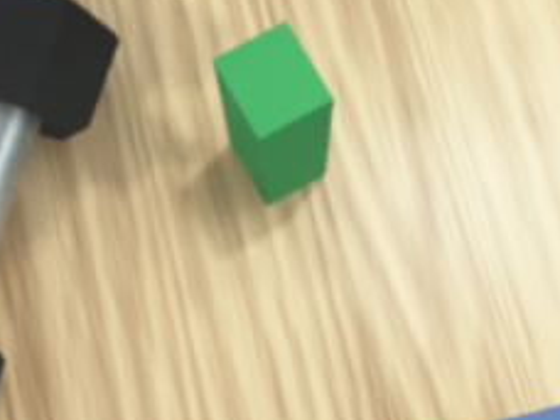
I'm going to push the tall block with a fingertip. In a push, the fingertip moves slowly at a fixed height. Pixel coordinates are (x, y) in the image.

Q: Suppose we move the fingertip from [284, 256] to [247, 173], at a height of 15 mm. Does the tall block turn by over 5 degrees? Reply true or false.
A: true

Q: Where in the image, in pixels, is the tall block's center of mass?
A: [275, 123]

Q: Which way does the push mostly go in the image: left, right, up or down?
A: up
